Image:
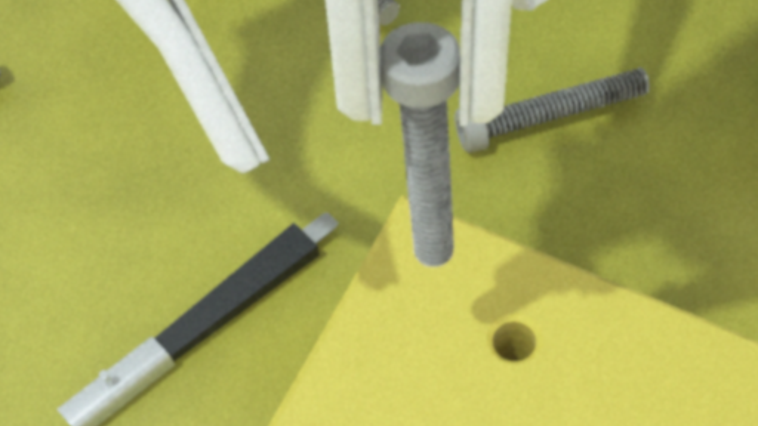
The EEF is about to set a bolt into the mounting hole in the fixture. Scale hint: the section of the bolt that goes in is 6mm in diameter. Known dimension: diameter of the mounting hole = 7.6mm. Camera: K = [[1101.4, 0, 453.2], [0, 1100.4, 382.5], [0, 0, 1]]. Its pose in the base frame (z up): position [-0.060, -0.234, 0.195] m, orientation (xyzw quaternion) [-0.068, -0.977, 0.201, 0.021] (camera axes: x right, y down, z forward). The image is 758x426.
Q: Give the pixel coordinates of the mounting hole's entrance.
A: [514, 338]
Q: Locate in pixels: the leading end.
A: [434, 251]
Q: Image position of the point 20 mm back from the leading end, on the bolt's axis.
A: [427, 166]
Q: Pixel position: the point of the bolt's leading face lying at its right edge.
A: [453, 252]
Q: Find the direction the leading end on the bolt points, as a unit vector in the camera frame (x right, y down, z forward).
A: [0.03, 0.45, 0.90]
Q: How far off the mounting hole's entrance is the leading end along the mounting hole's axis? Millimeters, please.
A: 26.1 mm
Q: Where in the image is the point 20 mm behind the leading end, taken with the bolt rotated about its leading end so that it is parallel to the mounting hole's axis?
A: [433, 173]
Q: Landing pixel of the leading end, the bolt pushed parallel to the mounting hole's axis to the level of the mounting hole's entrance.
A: [434, 329]
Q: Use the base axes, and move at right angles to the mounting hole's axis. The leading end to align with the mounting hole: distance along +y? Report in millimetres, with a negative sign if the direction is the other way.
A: 3.6
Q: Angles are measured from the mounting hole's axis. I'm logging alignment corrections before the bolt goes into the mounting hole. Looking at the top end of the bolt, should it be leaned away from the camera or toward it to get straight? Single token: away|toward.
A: toward
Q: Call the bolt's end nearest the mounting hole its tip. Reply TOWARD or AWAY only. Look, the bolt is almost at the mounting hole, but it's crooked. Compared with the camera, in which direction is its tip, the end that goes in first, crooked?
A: TOWARD
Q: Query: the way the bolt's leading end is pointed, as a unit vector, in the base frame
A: [-0.03, 0.06, -1.00]
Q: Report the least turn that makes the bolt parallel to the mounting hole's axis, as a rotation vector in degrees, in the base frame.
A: [-3, -2, 0]
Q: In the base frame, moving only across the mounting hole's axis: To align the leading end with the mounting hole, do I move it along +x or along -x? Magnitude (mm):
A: 13.1 mm -x
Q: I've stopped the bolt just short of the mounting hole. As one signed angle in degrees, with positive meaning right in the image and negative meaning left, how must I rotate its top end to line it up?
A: 2°
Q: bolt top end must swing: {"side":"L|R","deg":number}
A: {"side":"R","deg":2}
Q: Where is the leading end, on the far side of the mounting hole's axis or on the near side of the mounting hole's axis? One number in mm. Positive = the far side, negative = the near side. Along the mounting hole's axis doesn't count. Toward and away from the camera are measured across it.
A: 0.7
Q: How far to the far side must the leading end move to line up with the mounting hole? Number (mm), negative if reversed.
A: -0.7
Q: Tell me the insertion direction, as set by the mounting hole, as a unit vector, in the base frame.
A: [0.00, 0.00, -1.00]
